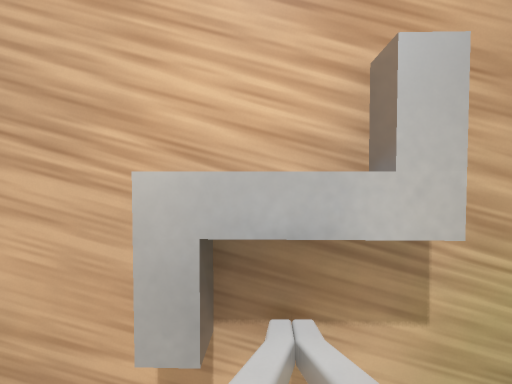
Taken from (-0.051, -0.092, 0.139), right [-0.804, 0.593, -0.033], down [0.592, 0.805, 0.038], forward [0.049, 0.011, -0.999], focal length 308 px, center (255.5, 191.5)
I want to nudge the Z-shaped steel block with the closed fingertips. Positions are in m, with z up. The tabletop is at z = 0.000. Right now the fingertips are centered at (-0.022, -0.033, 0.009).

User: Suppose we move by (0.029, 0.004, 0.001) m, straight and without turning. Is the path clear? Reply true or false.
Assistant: true

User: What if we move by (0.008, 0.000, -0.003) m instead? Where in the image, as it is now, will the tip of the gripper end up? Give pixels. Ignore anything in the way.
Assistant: (277, 339)

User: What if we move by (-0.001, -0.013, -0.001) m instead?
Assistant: (276, 305)

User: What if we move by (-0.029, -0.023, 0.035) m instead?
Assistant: (332, 275)

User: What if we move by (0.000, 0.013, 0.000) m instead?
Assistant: (309, 356)
